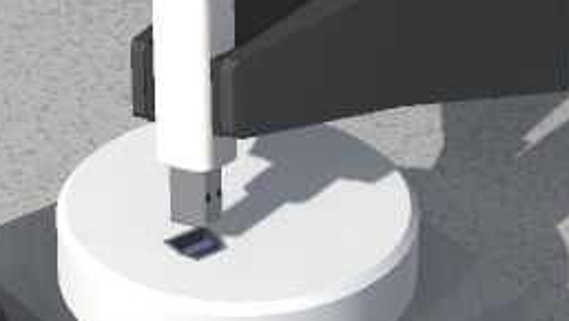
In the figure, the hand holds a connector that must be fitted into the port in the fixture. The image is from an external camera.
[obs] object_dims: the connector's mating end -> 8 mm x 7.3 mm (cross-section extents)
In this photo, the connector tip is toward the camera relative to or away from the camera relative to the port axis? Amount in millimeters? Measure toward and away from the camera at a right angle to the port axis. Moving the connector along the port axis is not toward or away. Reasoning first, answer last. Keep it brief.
Tip at x=198, y=219, port at x=198, y=243
Gap along the axis ≈ 5.5 mm
Pushed straight in, it lands at x=198, y=243
Its miss has a component of 0.4 px away from the camera
Scale that way ≈ 2.94 px/mm
Offset = 0.4 / 2.94 = 0.1 mm
So: Away, 0.1 mm
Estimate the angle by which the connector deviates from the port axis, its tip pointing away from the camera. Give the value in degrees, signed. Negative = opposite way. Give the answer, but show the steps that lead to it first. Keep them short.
If it were straight, the connector would be seen about 56° from end-on
It's seen about 69° from end-on
Its back end leans 69 - 56 = 13° away from the camera, so its tip points toward the camera
So: -13
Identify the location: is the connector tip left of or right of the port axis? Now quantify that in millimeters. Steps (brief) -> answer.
Tip at x=198, y=219, port at x=198, y=243
Gap along the axis ≈ 5.5 mm
Pushed straight in, it lands at x=198, y=243
Its miss has a component of 0.5 px right
Scale that way ≈ 5.2 px/mm
Offset = 0.5 / 5.2 = 0.1 mm
So: Right, 0.1 mm
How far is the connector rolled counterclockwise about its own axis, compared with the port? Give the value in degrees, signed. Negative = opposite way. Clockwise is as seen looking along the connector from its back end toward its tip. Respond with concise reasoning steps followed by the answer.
Across its tip, its midline runs from x=183, y=216 to x=214, y=223
Matched to the port, that would run from x=187, y=214 to x=209, y=224
So it's rolled about 18° counterclockwise
So: 18
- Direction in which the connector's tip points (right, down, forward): [0.00, 0.95, 0.33]
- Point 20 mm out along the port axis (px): x=198, y=156
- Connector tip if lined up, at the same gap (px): x=198, y=220
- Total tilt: 14°
